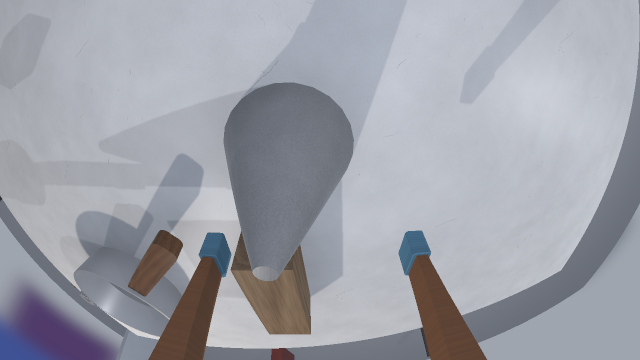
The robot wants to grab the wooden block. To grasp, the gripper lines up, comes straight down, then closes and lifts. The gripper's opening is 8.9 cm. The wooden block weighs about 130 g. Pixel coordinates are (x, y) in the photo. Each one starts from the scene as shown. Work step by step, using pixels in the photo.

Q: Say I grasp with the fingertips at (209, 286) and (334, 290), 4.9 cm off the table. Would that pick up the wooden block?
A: Way in: clear.
Between the pads: nothing. They close 0.4 cm short of it.
Answer: No.

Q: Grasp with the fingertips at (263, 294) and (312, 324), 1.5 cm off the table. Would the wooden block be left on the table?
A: Way in: a finger hits the wooden block at (265, 319).
Answer: Yes.

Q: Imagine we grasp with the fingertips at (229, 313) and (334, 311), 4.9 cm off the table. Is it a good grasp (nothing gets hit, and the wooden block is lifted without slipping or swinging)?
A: Way in: clear.
Between the pads: nothing. They close 0.4 cm short of it.
Answer: No
